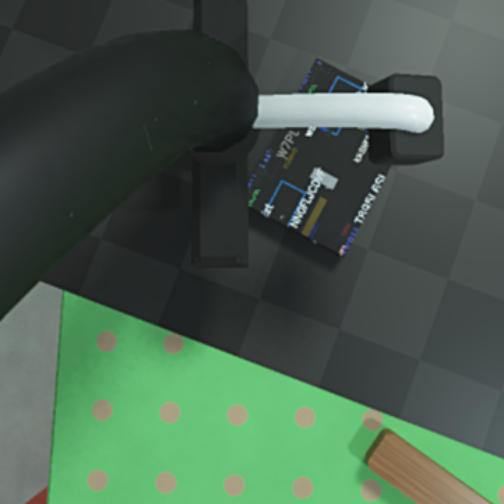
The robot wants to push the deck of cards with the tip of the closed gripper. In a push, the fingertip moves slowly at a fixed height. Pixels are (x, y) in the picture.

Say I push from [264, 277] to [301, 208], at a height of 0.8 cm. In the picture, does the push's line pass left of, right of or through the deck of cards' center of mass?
Through it

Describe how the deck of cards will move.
It slides along with almost no turn.
